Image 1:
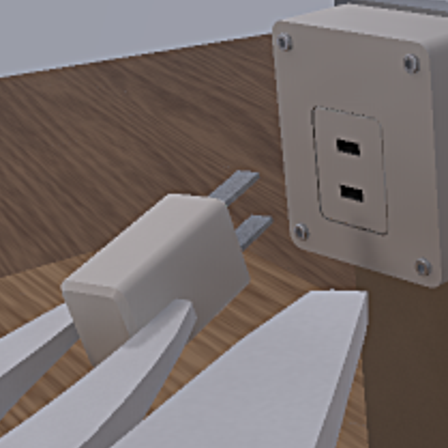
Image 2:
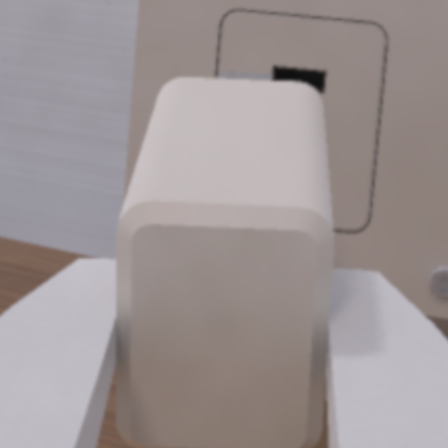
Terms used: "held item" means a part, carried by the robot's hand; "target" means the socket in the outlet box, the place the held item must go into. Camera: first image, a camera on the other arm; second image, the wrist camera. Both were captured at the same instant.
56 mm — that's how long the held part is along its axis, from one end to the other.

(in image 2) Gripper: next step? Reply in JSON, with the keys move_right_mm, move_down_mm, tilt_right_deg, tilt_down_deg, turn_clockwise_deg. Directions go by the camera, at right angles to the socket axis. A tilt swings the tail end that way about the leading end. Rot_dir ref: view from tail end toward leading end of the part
{"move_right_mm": 1.3, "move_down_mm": 2.2, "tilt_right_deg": -10, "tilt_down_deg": -14, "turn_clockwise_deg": 1}
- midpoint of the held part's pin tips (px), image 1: (256, 195)
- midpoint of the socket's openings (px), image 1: (349, 170)
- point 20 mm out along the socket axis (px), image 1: (293, 192)
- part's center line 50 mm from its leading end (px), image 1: (122, 317)
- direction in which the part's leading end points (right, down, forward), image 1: [0.41, -0.49, 0.76]
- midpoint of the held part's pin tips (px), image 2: (243, 125)
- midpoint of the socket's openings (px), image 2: (294, 121)
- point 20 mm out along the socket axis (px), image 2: (269, 134)
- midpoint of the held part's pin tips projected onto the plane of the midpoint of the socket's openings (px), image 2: (286, 106)
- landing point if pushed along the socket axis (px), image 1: (345, 162)

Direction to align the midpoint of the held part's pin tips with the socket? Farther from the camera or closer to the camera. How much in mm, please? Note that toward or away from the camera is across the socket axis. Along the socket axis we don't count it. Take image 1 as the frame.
closer, 0.5 mm

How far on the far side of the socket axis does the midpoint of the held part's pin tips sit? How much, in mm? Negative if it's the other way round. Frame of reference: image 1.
0.5

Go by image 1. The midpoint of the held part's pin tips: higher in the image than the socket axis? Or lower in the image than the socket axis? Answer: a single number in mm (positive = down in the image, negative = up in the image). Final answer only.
-2.5

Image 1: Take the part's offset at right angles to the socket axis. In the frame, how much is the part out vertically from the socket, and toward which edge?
2.5 mm, toward the top edge
